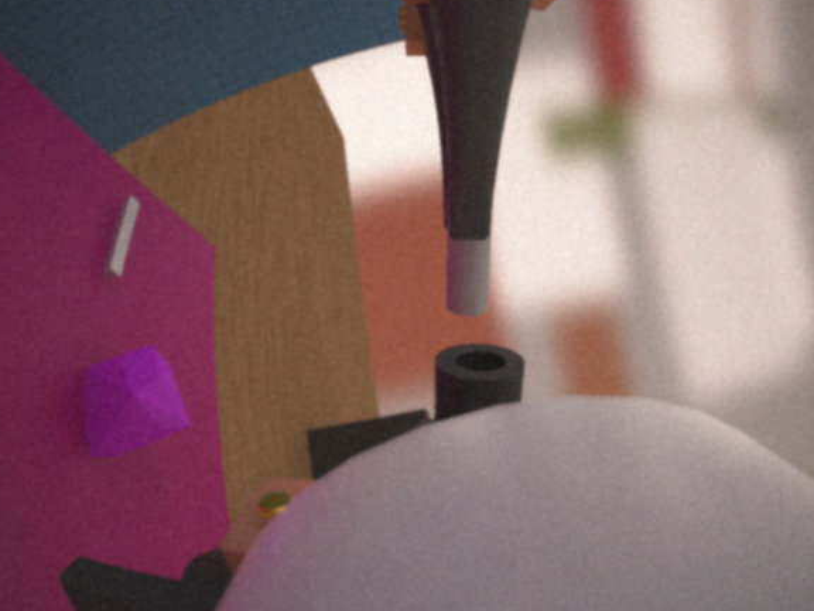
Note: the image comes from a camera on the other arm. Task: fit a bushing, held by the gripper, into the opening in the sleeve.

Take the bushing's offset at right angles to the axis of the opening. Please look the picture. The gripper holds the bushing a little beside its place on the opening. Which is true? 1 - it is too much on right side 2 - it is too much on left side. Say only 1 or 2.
2
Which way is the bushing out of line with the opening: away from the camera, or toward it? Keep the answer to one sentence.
It is out of line away from the camera.
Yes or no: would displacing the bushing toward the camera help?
Yes
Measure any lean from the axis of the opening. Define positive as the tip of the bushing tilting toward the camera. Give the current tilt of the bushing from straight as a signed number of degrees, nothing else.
-8.5
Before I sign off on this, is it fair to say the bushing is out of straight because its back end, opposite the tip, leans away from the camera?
No
